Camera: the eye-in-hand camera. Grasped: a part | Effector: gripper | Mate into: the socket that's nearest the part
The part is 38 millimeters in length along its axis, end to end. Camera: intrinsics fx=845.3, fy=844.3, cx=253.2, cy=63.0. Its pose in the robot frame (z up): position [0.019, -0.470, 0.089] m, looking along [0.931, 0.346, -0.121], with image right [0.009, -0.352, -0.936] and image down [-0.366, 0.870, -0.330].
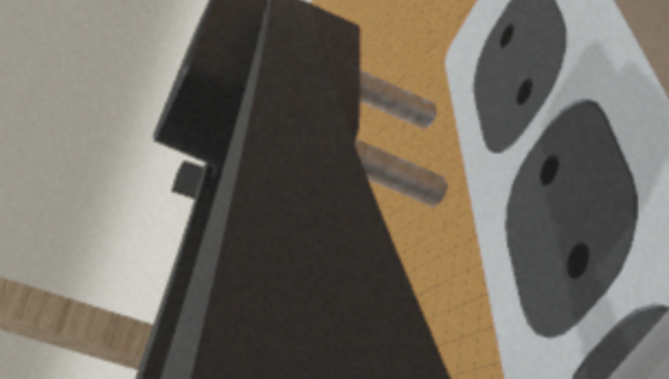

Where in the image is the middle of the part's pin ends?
(435, 152)

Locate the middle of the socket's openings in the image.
(562, 212)

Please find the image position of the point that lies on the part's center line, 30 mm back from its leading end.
(243, 68)

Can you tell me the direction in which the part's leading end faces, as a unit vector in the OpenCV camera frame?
[0.91, 0.40, 0.10]

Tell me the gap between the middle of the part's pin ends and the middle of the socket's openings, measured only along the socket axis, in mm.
21 mm

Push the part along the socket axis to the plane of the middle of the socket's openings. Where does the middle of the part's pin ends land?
(569, 199)

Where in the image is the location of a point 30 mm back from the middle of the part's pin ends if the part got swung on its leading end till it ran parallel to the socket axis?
(238, 83)

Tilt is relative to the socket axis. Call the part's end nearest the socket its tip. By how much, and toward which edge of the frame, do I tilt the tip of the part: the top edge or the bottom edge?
4° toward the top edge

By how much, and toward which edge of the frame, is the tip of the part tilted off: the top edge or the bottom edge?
4° toward the bottom edge

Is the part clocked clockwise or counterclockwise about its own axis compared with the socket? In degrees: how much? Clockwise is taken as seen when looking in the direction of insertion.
counterclockwise, 4°

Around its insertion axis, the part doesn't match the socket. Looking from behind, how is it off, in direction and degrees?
Counter-clockwise by 4°

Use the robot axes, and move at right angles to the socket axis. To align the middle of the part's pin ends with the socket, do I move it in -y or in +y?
+y

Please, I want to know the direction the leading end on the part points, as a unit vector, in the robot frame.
[-0.05, 0.06, -1.00]

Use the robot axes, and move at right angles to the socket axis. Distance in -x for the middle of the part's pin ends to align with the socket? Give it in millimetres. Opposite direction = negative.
0

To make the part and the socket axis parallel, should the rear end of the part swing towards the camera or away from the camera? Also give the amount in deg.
towards, 1°

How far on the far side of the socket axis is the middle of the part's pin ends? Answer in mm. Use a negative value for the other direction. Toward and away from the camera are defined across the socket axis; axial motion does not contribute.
-1

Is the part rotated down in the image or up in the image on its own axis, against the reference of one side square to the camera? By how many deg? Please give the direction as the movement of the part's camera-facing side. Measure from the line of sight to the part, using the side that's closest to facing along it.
down, 29°
